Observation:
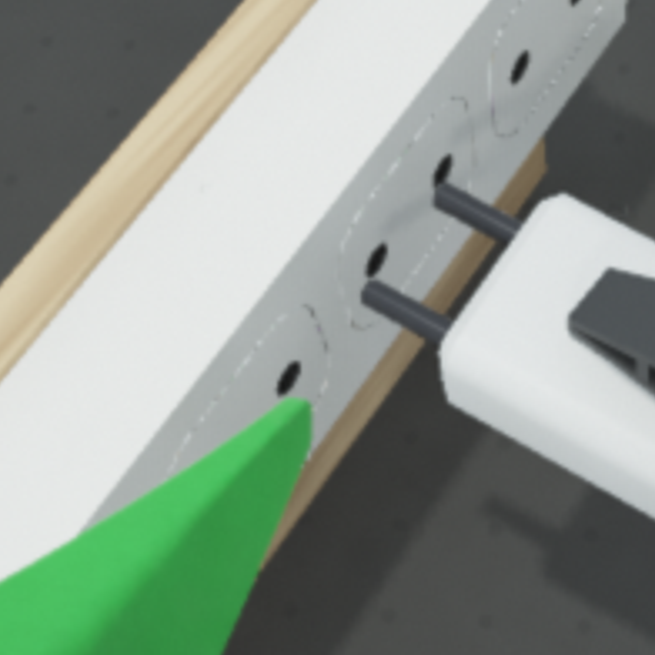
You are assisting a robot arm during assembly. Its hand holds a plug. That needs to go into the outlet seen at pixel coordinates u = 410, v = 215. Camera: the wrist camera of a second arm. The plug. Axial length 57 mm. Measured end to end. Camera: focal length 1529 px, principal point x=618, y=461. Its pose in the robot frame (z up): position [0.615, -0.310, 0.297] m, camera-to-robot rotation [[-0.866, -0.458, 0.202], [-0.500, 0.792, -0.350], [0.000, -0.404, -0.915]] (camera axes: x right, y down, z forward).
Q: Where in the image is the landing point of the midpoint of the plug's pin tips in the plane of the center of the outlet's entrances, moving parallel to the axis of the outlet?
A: x=358, y=218
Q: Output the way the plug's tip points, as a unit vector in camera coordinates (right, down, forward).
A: [-0.86, -0.48, 0.14]
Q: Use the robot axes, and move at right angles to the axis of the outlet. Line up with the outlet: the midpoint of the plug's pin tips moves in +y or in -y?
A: -y
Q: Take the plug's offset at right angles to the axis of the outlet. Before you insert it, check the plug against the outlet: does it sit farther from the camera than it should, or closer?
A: Closer
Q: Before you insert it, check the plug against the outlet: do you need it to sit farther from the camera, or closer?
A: Farther
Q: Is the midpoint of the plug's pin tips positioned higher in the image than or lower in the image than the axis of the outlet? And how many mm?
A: Lower, 4 mm
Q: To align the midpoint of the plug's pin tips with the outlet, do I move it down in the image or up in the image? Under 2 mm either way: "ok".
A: Up
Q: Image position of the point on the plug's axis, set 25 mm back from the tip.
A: x=549, y=321
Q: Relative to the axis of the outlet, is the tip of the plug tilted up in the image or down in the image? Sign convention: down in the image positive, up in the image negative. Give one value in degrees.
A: -2
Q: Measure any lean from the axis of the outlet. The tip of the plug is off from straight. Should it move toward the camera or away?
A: away
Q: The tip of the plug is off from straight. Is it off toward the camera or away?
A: toward
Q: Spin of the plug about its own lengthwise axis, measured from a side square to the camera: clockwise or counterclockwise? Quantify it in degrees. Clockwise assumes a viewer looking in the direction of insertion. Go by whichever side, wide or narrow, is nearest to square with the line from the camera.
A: Clockwise, 24°
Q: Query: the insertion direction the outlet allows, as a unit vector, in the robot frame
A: [1.00, 0.00, 0.00]
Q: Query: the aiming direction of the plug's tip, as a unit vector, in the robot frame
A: [1.00, 0.00, 0.06]
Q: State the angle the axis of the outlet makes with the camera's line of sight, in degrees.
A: 67°
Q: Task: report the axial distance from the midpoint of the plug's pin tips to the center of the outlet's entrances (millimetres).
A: 8 mm
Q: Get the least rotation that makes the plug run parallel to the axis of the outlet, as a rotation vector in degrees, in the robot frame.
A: [0, 4, 0]
